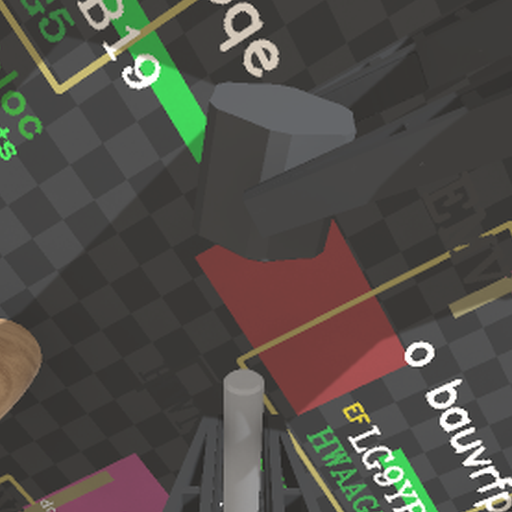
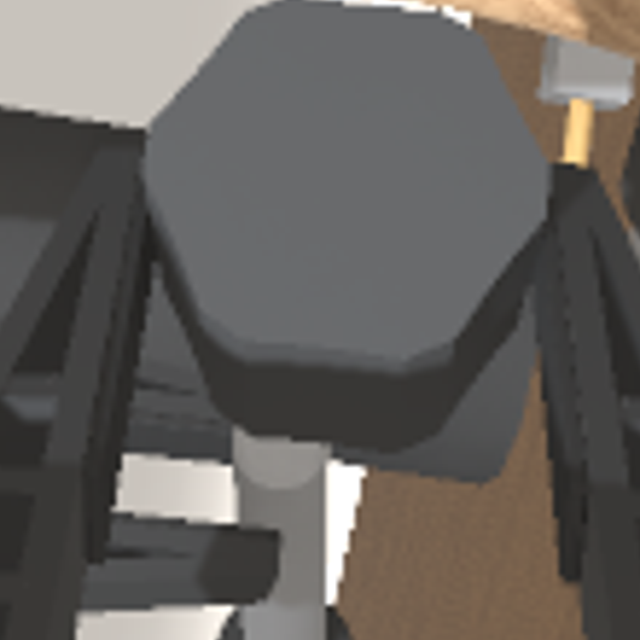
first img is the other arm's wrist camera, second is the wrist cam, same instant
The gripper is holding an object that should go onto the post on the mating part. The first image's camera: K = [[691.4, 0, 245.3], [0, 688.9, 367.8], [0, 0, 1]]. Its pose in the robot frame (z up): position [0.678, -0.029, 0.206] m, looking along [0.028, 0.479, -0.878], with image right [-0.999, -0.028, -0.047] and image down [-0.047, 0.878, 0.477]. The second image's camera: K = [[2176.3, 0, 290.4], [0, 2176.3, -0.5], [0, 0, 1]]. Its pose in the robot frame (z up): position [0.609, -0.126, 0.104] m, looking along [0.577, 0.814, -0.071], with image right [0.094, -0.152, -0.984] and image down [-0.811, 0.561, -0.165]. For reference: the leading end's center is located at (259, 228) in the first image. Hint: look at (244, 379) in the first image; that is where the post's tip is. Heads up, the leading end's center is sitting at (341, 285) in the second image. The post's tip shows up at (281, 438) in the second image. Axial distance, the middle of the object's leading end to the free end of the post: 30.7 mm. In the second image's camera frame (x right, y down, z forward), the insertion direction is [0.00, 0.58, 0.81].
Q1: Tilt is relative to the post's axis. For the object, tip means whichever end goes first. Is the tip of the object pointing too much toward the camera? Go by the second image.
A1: No
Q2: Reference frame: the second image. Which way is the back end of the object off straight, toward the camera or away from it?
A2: Toward the camera, by 9°.
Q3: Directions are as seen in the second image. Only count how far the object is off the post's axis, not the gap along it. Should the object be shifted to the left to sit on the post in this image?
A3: Yes
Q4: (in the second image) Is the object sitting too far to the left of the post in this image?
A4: No
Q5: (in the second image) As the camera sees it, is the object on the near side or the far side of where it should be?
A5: the near side
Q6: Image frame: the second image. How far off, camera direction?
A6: 2.3 mm too close to the camera.
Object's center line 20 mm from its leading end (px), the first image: (282, 116)
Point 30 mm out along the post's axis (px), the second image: (278, 261)
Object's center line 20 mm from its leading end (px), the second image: (345, 178)
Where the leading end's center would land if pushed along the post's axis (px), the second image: (335, 464)
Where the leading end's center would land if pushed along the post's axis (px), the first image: (254, 365)
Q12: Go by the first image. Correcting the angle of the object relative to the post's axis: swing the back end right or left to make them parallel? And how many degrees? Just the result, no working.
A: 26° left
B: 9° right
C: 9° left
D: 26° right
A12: C
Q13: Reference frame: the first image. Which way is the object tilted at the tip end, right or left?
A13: Left
